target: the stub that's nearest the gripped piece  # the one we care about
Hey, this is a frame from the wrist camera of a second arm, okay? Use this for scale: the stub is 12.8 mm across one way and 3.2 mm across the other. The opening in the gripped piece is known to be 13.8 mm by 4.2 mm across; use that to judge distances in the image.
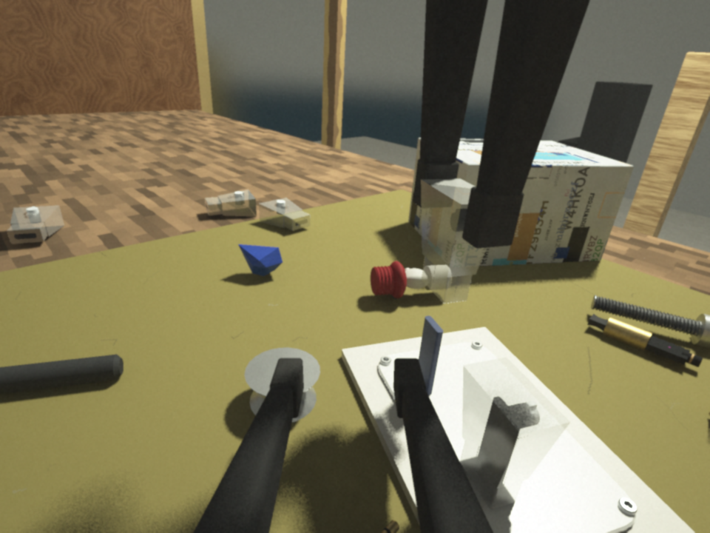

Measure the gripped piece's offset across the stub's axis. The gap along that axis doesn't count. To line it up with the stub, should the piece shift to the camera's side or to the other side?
the camera's side
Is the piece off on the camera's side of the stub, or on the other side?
the other side
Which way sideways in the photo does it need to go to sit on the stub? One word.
left
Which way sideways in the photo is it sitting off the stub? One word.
right
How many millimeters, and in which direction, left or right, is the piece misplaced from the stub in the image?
1 mm, right
